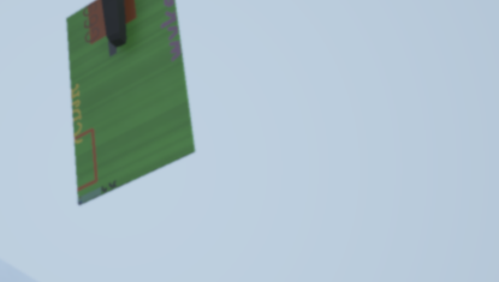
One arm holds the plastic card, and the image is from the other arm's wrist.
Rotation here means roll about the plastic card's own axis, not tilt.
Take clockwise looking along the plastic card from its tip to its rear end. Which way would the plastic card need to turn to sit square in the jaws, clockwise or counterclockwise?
clockwise
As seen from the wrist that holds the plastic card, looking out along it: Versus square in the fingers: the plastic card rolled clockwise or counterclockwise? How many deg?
13° clockwise
